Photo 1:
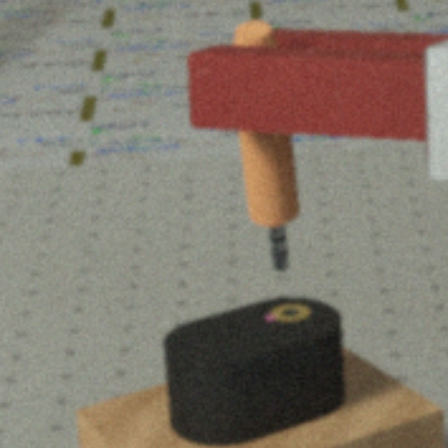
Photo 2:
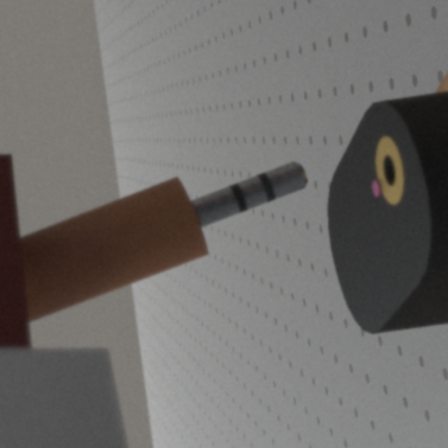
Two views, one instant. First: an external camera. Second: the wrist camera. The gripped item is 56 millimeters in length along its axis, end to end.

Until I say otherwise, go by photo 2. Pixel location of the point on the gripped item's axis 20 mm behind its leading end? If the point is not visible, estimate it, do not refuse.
(145,233)
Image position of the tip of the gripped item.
(303,173)
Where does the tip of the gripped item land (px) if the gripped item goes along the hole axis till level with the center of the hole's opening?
(384,161)
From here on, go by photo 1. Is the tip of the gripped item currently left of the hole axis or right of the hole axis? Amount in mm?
left, 1.4 mm
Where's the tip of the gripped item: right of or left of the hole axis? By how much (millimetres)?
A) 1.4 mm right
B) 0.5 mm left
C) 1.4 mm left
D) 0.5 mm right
C
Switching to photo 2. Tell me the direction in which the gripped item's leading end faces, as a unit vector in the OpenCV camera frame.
[0.93, -0.36, -0.11]
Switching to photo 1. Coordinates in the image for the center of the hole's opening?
(290,312)
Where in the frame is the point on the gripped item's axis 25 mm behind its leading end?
(269,166)
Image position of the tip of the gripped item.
(281,268)
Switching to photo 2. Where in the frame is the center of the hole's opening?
(389,170)
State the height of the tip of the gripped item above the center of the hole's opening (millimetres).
9.6 mm
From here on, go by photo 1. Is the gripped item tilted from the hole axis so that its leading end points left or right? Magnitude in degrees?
right, 2.6°
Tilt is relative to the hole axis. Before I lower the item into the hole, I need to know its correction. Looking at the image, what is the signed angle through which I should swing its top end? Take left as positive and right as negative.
-2.6°
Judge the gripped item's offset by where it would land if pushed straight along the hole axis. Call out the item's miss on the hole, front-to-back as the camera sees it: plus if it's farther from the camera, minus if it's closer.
+1.1 mm
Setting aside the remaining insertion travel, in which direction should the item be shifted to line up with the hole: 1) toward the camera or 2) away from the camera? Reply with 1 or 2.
1
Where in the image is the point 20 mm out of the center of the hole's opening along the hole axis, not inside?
(285,222)
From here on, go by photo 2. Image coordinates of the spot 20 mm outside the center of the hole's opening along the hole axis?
(220,195)
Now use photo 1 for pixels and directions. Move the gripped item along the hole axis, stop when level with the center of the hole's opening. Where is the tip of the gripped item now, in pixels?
(283,311)
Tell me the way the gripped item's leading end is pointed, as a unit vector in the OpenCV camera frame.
[0.07, 0.84, 0.53]
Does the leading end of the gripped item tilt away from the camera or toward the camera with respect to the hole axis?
away
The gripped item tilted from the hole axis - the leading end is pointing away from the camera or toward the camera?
away
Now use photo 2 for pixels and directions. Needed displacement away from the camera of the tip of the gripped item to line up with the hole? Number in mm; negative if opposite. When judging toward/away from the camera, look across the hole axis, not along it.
-1.3
